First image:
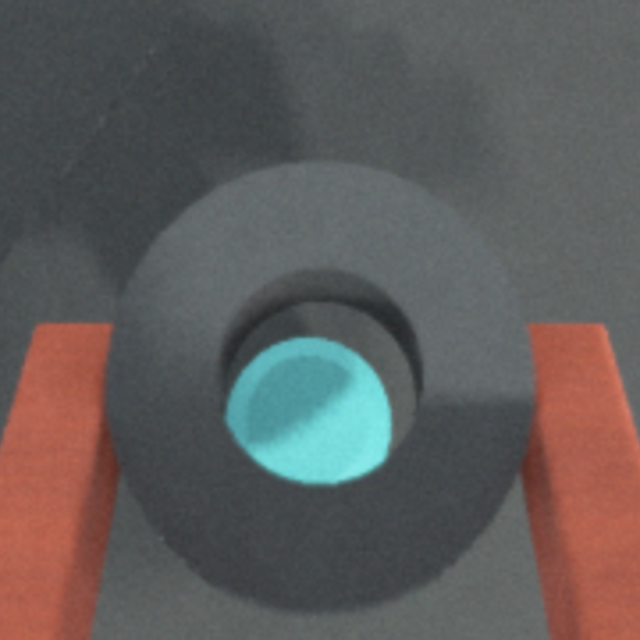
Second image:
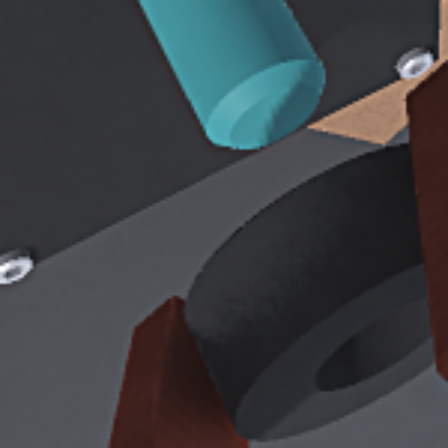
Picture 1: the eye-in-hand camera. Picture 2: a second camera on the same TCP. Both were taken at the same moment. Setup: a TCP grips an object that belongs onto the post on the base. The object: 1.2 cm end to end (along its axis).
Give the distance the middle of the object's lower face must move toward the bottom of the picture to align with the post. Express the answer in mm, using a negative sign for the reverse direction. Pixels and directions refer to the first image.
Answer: -0.8
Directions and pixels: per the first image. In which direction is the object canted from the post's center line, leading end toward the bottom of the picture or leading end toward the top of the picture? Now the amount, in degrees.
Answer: 0 deg
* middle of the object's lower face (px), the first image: x=319, y=399
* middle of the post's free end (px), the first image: x=307, y=419
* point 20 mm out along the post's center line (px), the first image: x=306, y=377
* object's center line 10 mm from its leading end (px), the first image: x=319, y=376
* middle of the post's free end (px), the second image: x=274, y=117
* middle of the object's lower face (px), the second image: x=327, y=239
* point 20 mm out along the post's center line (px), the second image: x=362, y=276
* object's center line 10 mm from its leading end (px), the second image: x=374, y=326
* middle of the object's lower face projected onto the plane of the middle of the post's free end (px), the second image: x=263, y=122
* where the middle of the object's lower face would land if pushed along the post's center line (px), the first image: x=319, y=428
